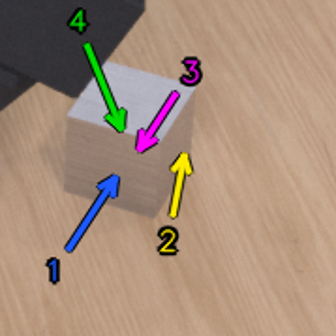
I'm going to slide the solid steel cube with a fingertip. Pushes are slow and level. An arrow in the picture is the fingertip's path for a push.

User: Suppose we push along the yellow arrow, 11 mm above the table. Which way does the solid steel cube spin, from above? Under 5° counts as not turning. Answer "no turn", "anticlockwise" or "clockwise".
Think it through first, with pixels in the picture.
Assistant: The push goes from [172, 215] to [184, 155].
In the picture, it goes mostly up.
The center of mass is at [129, 139]. Projected to the push's height, it's at [128, 157].
The push's line passes right of the center of mass.
Pushing up, right of the center of mass, turns it counterclockwise.
Answer: anticlockwise
